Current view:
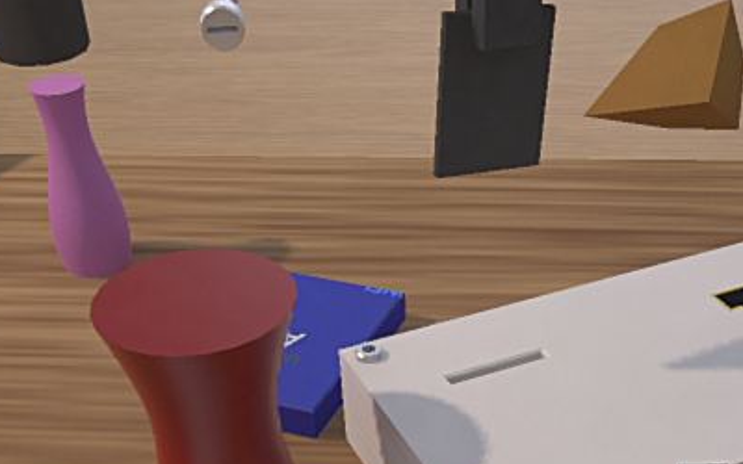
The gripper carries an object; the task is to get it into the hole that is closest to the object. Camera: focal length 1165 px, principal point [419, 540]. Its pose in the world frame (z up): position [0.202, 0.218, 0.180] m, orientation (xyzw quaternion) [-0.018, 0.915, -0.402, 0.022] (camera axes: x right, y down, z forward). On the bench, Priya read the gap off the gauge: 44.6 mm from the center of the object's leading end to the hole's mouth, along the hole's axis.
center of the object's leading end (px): [486, 170]
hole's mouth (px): [497, 366]
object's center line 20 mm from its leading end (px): [494, 72]
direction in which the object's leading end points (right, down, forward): [-0.04, 0.78, 0.62]
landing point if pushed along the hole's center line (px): [484, 350]
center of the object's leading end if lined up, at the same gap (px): [501, 184]
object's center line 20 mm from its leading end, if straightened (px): [488, 74]

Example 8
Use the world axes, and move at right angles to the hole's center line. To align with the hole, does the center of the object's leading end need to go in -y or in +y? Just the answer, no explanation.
+y

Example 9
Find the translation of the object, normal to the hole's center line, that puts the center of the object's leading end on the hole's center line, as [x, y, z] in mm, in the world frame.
[-3.1, 6.5, 0.0]

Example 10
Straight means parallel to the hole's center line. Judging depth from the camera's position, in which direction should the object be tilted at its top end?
Toward the camera's position

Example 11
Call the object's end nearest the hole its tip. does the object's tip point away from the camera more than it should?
no

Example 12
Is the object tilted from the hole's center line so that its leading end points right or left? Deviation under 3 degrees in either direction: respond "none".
left

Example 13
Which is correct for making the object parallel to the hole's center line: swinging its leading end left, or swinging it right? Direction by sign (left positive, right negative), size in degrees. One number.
-3.8

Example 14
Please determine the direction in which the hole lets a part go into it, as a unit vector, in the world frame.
[0.00, 0.00, -1.00]

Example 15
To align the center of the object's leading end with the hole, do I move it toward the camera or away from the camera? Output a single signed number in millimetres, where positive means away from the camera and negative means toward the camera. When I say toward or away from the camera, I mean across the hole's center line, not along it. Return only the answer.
-6.5

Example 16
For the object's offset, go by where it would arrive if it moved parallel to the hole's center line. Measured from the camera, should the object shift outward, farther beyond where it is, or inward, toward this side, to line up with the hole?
Inward
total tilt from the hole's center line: 5.6 degrees
